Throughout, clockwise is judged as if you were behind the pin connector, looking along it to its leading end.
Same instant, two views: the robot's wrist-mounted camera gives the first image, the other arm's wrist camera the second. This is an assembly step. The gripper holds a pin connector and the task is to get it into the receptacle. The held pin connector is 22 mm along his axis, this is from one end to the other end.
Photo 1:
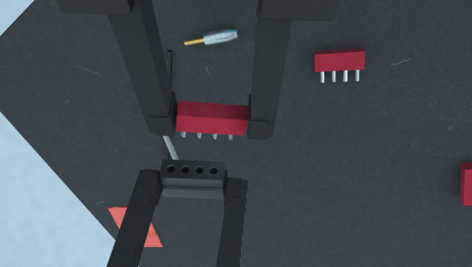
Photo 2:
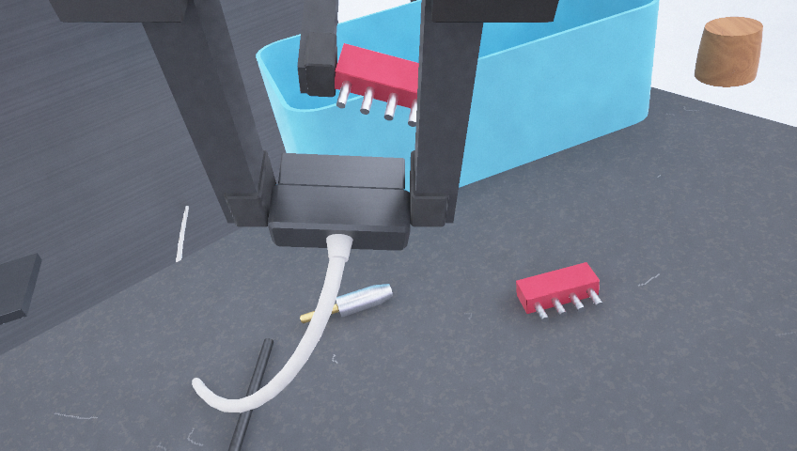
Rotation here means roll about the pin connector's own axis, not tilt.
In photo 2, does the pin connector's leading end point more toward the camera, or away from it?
Toward

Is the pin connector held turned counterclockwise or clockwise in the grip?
Counterclockwise
